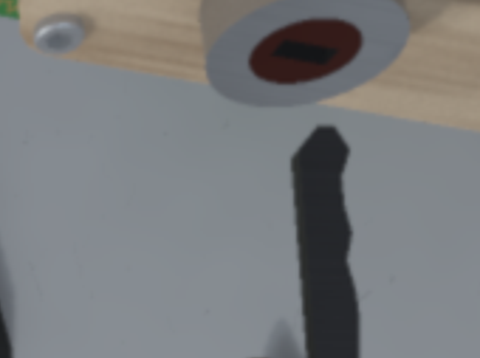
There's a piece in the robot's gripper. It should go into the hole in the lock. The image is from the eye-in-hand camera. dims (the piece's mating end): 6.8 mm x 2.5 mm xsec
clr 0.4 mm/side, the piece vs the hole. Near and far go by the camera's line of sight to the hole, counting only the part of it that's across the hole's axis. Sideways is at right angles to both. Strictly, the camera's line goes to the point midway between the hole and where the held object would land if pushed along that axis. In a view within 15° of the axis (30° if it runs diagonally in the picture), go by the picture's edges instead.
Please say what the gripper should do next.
Tilt the piece's back end 3° right and 4° closer to the camera, pivoting on its tip. Twist it 14° clockwise, as seen from its back end. Shift the piece 1 mm left. Then push it straight in.
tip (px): [321, 131]
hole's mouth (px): [305, 52]
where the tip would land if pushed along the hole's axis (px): [310, 53]
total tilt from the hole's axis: 5°
